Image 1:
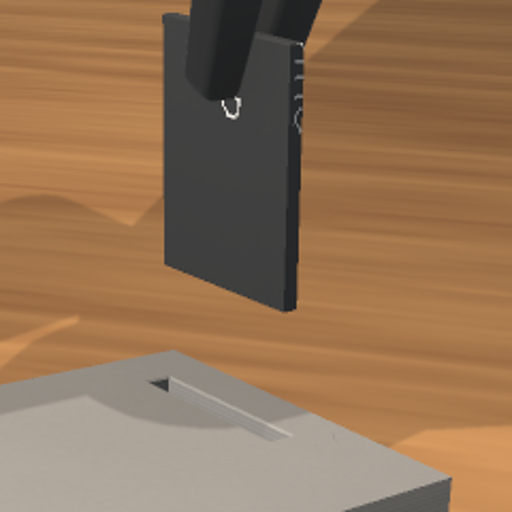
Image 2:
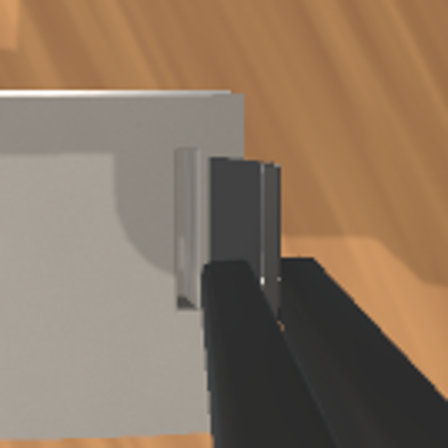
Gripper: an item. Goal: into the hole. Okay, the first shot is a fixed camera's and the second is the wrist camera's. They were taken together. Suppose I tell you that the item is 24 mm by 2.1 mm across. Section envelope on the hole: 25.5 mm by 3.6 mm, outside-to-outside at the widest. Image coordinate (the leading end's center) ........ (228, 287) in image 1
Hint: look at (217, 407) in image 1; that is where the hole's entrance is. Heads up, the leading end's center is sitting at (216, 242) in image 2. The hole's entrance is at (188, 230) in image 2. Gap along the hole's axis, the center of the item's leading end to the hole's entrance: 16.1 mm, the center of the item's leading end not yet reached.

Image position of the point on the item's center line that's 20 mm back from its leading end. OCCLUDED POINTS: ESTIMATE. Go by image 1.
(229, 128)

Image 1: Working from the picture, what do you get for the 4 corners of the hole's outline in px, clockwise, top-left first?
(147, 381), (169, 376), (291, 435), (270, 440)

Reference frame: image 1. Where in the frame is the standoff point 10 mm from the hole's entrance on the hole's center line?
(220, 333)

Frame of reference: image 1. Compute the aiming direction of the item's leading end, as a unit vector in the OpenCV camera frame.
[-0.06, 0.91, 0.41]

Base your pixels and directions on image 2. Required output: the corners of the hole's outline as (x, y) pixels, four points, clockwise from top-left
(177, 150), (199, 150), (198, 309), (176, 310)

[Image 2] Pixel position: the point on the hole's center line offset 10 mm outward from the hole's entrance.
(201, 237)

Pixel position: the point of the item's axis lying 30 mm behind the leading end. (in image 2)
(266, 271)

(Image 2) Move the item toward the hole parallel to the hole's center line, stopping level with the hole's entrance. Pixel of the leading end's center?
(194, 230)

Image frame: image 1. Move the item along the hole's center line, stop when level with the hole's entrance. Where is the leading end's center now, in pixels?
(223, 406)

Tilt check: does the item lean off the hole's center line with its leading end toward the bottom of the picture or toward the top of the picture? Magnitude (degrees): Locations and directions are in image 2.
0 deg

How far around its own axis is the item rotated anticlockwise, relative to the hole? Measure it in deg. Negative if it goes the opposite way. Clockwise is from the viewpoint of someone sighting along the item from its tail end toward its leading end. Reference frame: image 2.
0

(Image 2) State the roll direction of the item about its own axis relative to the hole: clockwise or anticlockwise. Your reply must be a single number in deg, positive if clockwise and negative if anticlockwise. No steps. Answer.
0

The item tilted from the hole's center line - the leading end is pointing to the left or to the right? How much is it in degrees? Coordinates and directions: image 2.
right, 2 deg

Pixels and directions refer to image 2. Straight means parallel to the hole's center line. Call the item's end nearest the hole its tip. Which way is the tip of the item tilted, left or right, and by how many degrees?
Right, 2 degrees

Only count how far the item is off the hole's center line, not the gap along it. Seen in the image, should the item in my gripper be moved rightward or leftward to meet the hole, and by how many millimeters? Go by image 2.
Leftward, 0.9 mm

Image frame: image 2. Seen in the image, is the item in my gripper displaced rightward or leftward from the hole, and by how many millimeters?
Rightward, 0.9 mm

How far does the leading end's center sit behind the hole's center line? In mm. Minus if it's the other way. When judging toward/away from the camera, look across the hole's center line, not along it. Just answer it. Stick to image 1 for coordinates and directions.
+0.5

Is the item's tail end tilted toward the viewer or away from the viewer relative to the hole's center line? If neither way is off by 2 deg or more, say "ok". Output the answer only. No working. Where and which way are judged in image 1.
ok
